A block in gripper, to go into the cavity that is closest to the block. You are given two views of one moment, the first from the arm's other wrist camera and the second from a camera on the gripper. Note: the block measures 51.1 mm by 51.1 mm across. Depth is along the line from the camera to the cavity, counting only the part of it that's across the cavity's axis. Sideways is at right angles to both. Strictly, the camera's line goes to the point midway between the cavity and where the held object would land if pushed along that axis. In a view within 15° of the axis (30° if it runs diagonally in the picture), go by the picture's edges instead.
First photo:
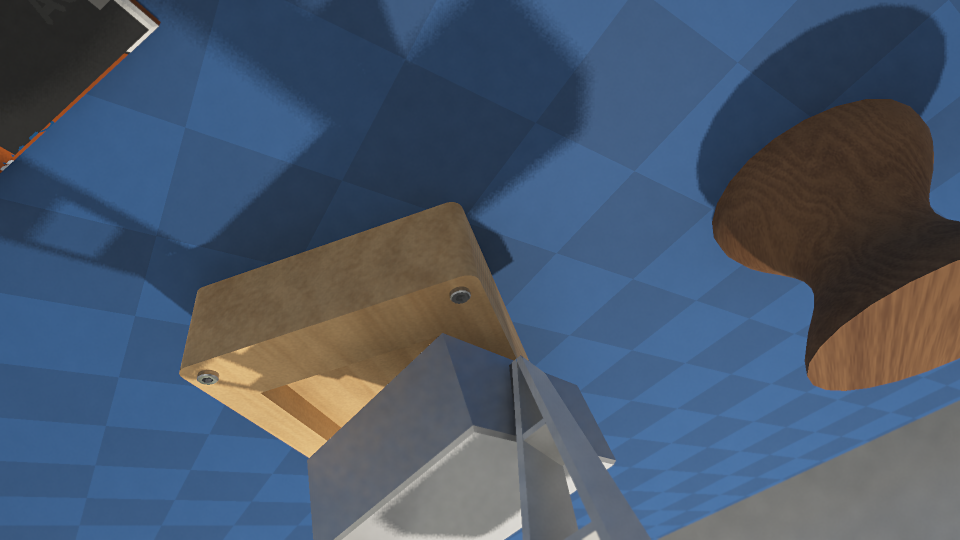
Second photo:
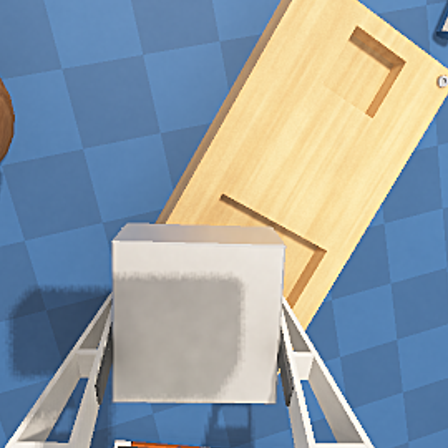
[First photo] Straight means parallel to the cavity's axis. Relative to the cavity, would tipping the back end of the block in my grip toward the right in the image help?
No
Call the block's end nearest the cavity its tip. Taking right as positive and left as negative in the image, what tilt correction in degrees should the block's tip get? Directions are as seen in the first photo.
7°
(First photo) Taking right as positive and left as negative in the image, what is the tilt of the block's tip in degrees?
-7°
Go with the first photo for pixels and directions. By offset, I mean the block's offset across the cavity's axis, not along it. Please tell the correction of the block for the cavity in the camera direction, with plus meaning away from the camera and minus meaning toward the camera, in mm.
+14.6 mm
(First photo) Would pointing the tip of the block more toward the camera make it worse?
No
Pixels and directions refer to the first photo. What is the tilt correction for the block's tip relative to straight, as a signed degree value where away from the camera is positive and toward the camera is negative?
-4°
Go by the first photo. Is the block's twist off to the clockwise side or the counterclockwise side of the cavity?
counterclockwise
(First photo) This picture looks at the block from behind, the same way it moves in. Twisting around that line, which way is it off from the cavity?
Counterclockwise.
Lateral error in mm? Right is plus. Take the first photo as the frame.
15.1 mm
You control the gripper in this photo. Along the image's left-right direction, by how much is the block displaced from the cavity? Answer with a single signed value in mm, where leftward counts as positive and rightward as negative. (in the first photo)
-15.1 mm
